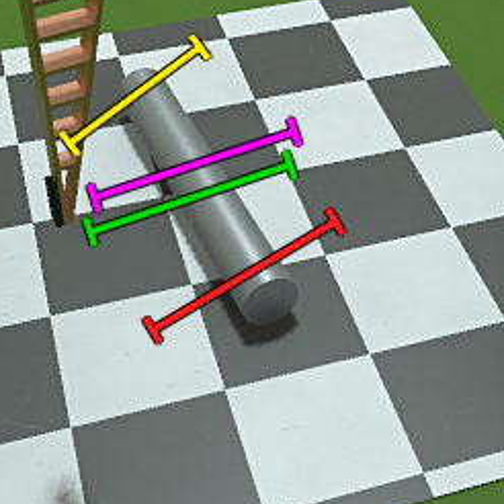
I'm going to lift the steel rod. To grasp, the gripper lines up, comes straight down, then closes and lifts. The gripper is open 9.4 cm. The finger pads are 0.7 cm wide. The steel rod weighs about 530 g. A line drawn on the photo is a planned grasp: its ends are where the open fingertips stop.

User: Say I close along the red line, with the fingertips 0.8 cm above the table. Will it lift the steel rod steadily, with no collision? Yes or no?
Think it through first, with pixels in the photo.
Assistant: Open fingertips: [152, 330] and [335, 221]
Way in: clear.
The fingers overlap it by 1.6 cm from their tips.
Width at the pads: 2.5 cm
Once gripped, the pads press on it about 15° from head-on.
Weight: about 530 g
Center of mass: [199, 184], 5.6 cm horizontally from the middle of where it's gripped
That's more twist than the pads can resist.
Answer: No
